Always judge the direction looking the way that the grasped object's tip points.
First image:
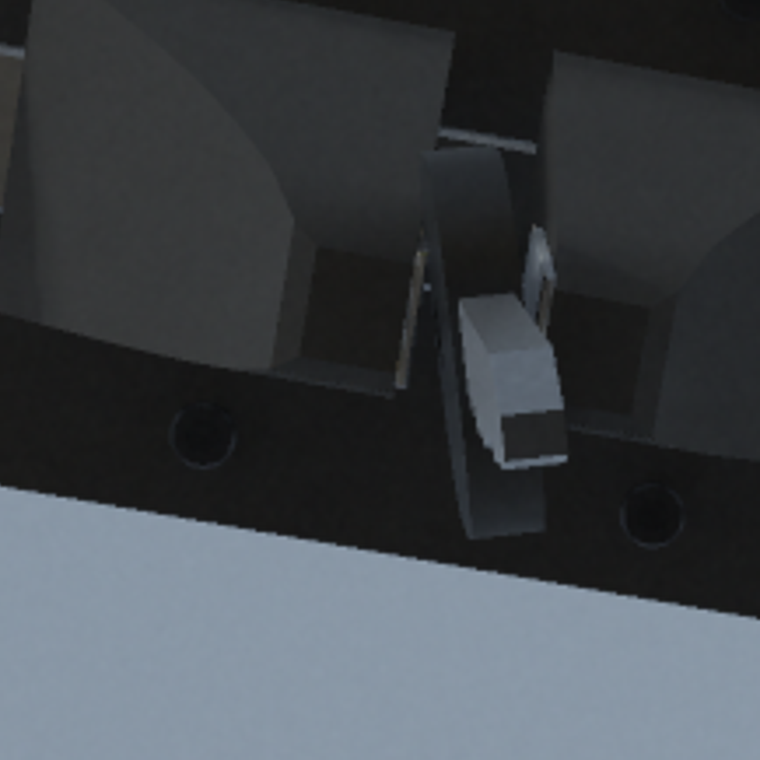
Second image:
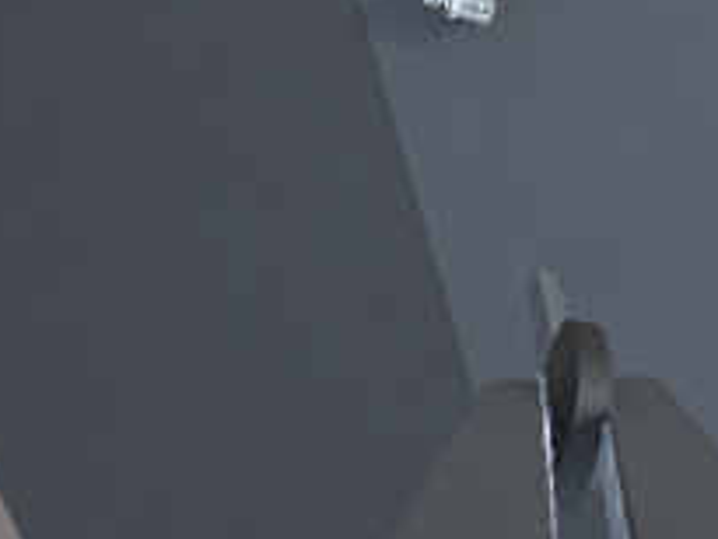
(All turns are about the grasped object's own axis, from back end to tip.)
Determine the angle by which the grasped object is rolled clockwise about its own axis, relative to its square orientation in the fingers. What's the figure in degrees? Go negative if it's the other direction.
16
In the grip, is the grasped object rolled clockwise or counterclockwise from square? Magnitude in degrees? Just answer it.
16° clockwise
